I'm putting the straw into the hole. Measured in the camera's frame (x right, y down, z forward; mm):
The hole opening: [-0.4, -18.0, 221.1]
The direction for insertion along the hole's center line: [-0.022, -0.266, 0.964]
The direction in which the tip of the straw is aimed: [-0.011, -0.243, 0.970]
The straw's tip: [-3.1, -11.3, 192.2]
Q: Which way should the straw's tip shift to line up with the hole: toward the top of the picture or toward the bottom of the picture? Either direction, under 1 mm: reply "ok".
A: Down
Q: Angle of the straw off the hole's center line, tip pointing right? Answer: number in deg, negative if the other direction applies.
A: +1
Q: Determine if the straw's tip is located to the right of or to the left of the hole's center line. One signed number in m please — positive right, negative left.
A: -0.0033
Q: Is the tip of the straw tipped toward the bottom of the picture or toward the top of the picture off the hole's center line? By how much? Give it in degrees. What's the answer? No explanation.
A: Down, 1°
